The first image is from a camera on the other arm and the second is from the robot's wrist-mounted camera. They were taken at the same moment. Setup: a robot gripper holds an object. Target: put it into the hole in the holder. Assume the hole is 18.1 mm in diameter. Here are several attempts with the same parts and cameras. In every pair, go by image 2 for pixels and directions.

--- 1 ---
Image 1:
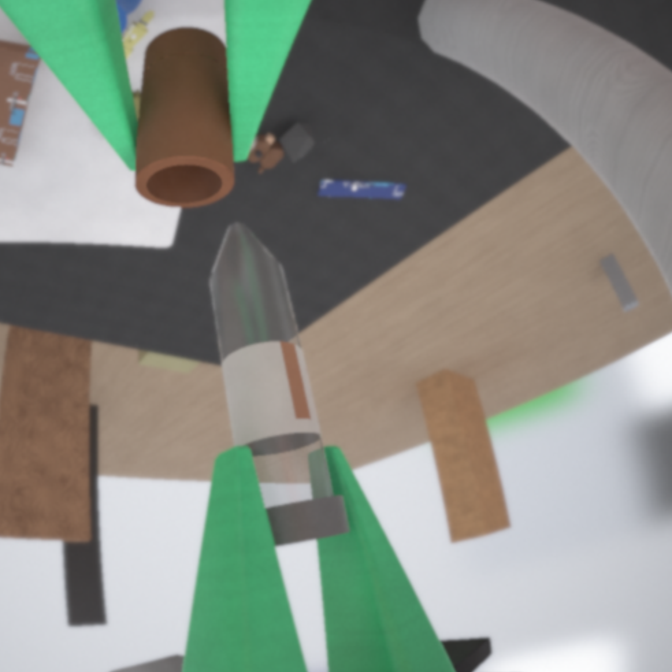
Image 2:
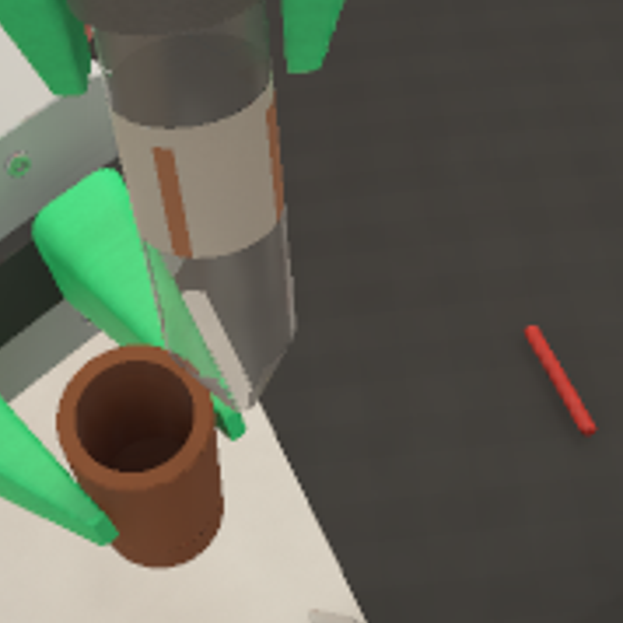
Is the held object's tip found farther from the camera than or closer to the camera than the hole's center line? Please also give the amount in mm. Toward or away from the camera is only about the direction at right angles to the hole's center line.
3.5 mm closer
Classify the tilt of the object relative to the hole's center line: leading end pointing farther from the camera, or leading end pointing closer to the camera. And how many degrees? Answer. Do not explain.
16° closer
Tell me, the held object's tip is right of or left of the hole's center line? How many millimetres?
15.8 mm right
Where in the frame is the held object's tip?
[241, 399]
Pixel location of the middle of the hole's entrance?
[134, 415]
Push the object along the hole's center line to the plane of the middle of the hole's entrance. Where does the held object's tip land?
[242, 418]

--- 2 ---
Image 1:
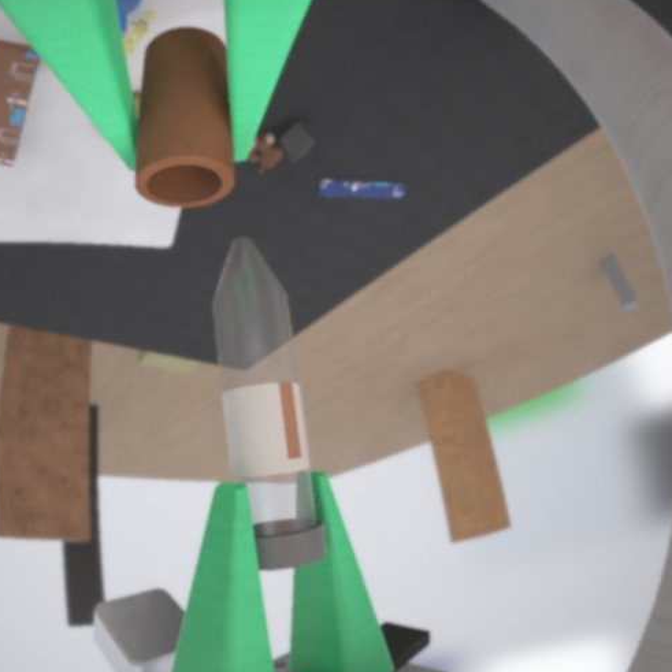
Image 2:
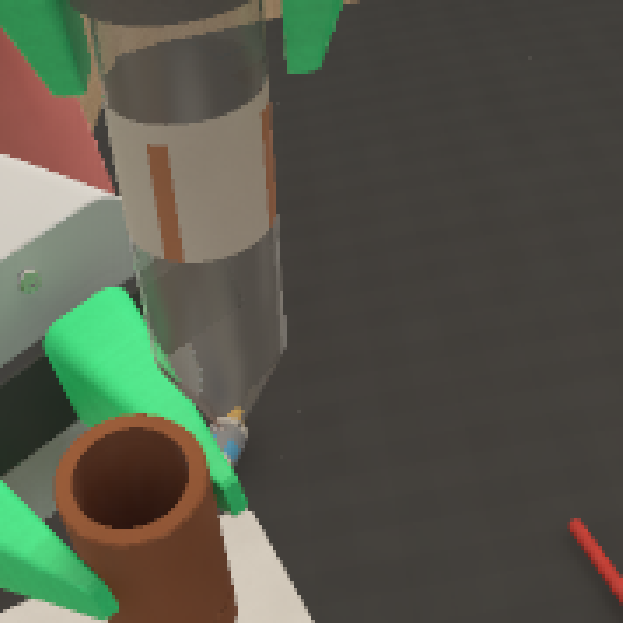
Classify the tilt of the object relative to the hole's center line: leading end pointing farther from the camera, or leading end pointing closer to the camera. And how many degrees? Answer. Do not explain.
4° closer
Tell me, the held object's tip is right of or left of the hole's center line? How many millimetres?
16.0 mm right
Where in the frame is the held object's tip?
[229, 418]
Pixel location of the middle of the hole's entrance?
[130, 476]
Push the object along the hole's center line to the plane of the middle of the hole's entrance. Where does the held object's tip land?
[237, 465]

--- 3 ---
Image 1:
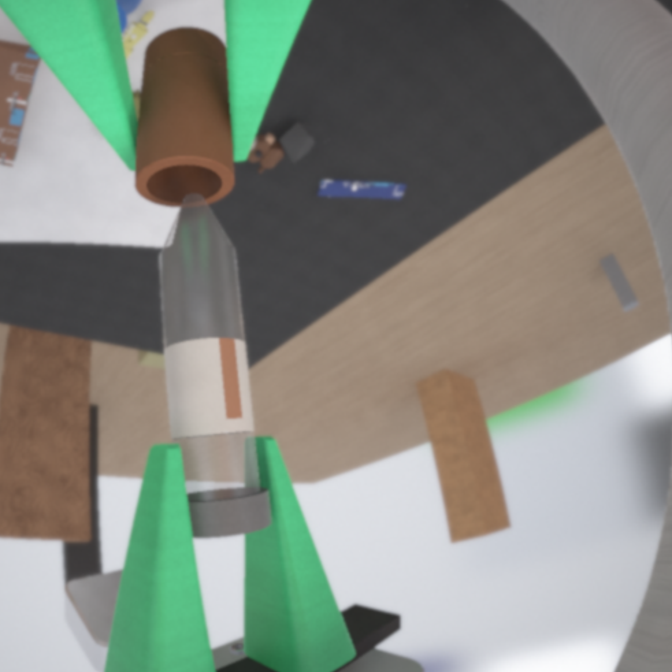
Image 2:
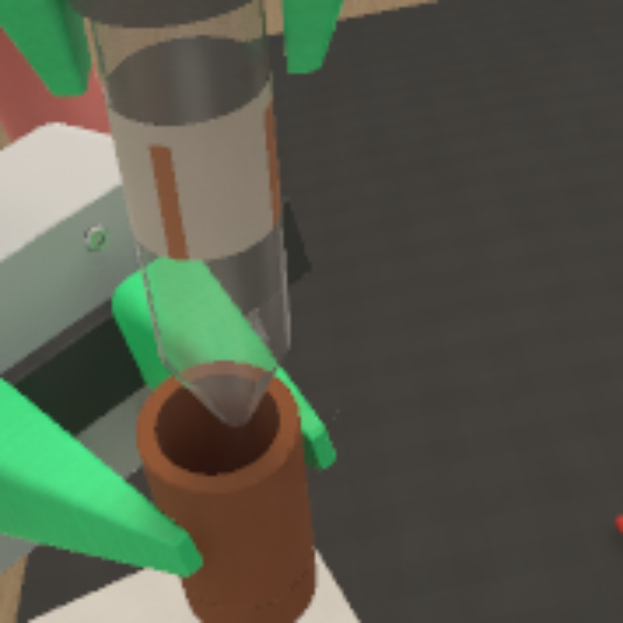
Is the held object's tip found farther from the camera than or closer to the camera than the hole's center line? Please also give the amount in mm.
1.1 mm closer
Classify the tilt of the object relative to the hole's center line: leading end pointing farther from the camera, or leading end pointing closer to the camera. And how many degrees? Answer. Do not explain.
3° closer
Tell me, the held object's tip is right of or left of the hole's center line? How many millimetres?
2.9 mm right
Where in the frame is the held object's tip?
[236, 414]
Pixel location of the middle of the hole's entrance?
[216, 423]
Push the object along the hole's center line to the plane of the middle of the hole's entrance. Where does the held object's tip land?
[238, 425]
